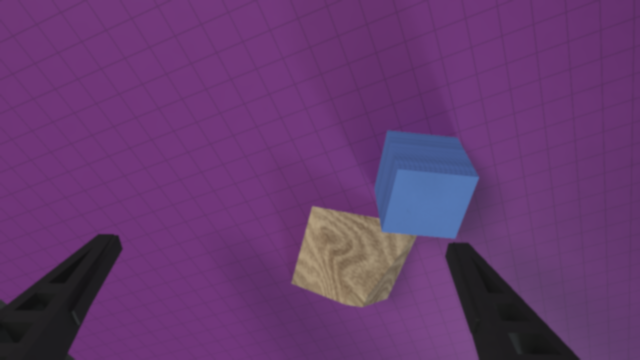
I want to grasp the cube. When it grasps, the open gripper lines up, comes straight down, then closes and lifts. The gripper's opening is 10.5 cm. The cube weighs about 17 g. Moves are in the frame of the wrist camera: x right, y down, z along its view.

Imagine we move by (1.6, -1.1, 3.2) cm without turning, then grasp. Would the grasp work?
No.
